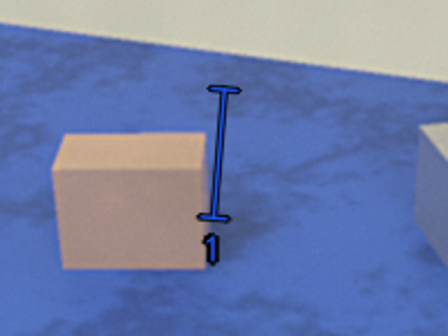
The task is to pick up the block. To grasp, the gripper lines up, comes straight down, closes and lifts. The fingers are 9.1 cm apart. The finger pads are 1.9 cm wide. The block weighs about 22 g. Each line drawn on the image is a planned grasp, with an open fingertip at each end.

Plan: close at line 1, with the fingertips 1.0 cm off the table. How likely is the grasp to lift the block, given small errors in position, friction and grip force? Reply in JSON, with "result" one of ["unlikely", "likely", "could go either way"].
{"result": "unlikely"}
